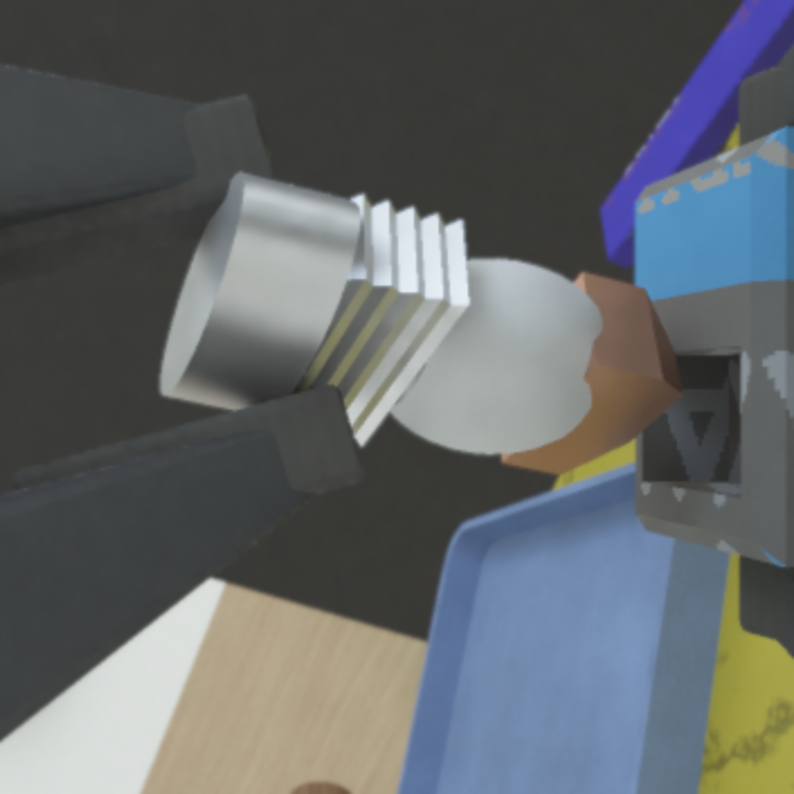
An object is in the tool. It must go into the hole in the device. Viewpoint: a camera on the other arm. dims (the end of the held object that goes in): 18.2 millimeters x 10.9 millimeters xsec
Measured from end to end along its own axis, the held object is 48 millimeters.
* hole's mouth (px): (687, 420)
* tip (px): (651, 396)
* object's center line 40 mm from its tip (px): (278, 309)
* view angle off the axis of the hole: 64°
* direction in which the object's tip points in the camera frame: [0.95, 0.20, 0.22]
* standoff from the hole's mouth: 1.4 mm
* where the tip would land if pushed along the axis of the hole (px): (665, 396)
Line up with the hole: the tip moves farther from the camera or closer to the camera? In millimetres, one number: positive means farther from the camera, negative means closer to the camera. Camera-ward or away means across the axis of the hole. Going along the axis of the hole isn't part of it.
-4.9
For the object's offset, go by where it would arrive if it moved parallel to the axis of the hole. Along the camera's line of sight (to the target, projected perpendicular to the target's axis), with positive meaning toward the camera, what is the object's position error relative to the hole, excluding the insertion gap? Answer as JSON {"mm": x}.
{"mm": -4.9}
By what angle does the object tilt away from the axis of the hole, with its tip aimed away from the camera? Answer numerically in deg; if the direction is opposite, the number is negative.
8
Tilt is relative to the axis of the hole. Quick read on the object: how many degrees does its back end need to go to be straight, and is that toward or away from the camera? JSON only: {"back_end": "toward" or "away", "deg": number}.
{"back_end": "away", "deg": 8}
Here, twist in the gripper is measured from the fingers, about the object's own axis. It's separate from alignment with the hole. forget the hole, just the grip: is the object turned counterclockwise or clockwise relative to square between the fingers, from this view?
counterclockwise
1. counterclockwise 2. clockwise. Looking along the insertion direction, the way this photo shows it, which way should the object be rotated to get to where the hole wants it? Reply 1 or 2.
2
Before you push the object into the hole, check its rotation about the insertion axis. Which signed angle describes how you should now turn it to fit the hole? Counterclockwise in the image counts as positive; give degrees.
-34°
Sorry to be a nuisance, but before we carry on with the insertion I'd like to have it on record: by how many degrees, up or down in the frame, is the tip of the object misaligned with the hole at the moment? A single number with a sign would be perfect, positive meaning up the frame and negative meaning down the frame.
-12°
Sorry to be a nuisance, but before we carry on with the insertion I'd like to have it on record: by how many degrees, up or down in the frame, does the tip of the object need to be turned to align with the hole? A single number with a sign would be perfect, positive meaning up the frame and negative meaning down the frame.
+12°
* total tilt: 14°
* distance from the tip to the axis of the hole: 5.4 mm
